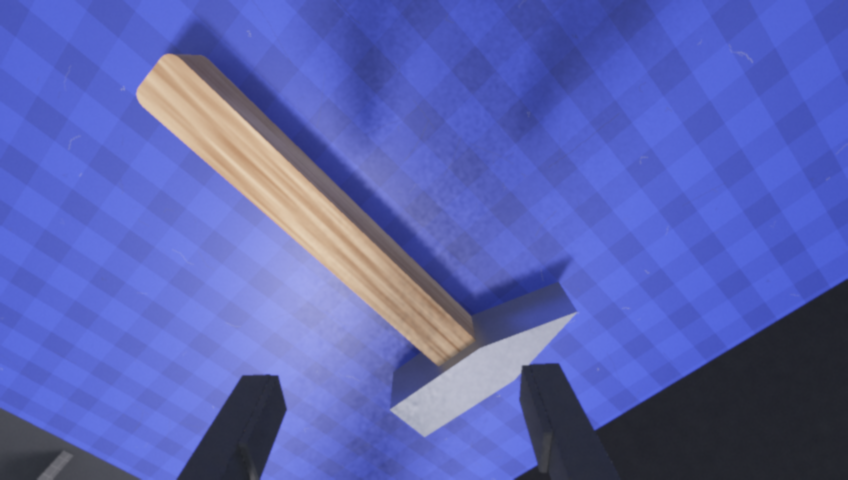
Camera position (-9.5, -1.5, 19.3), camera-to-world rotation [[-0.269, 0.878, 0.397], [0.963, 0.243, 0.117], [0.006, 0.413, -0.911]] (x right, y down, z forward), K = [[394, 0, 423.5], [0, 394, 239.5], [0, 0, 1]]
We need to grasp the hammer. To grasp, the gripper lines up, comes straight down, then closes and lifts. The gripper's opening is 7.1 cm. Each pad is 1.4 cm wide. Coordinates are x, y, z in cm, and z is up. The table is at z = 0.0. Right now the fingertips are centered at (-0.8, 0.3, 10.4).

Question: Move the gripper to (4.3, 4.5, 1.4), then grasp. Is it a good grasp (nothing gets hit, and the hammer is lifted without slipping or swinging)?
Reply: No.

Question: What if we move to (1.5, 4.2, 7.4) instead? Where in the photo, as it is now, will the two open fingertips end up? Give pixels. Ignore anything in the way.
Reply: (394, 395) and (571, 388)

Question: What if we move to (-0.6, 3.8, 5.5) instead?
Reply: (401, 323) and (568, 316)

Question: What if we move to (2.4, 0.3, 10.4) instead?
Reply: (271, 462) and (484, 454)
